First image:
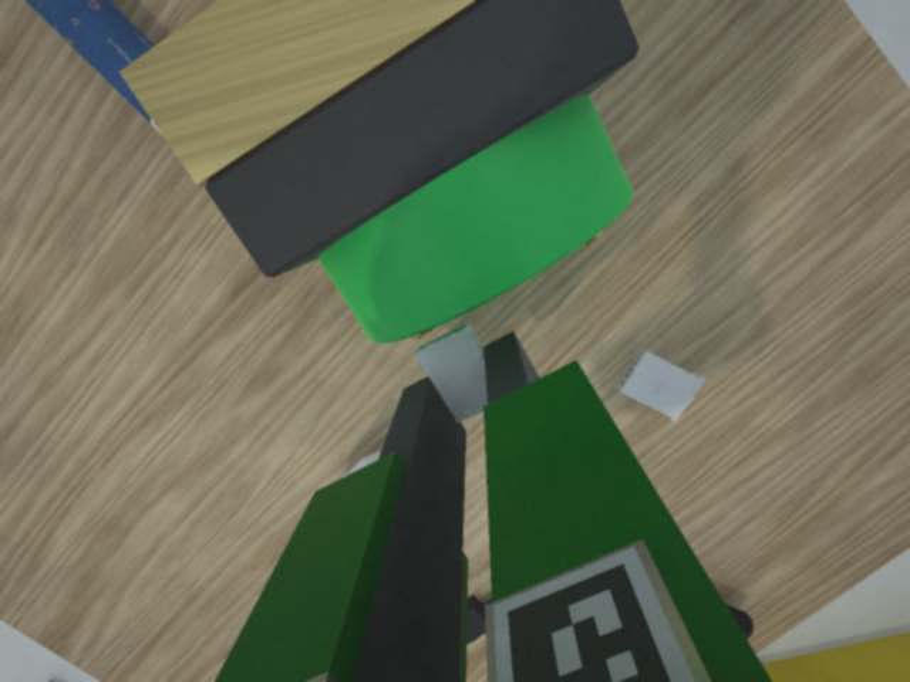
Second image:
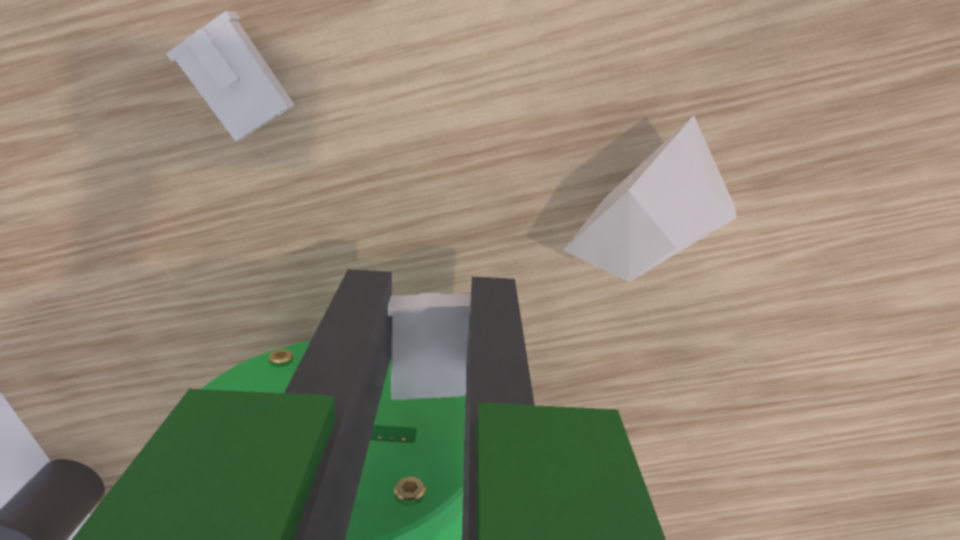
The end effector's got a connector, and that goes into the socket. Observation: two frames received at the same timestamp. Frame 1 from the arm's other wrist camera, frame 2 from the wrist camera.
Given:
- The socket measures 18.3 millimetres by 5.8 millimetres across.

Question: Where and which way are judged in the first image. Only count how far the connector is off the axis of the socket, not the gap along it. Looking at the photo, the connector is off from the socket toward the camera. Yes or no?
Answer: No
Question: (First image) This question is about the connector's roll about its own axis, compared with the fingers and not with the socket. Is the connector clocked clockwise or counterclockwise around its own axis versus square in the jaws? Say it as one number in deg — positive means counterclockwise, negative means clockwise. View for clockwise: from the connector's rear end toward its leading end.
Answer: 9.8
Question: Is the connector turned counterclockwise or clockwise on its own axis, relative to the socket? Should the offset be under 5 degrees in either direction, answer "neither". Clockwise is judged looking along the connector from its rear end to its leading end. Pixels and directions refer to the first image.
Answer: Counterclockwise
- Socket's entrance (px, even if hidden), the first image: (457, 290)
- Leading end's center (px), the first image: (441, 337)
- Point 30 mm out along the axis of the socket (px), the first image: (508, 379)
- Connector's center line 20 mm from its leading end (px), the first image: (474, 392)
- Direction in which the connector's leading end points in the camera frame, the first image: [-0.50, -0.83, -0.24]
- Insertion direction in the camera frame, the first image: [-0.50, -0.83, -0.24]
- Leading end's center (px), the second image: (428, 391)
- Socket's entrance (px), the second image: (379, 432)
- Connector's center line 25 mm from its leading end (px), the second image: (430, 302)
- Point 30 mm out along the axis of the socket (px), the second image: (378, 328)
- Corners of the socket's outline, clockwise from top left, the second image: (345, 422), (417, 427), (414, 443), (340, 438)
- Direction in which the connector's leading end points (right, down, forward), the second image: [-0.07, 0.90, 0.43]
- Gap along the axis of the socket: 10.4 mm
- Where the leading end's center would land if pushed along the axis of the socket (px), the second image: (426, 424)
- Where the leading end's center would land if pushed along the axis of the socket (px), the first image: (422, 307)
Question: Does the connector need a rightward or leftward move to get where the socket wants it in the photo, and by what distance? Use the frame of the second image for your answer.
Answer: Leftward, 11.8 mm
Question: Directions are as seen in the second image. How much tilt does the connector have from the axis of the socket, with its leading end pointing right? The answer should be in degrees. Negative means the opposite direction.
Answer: 0.0
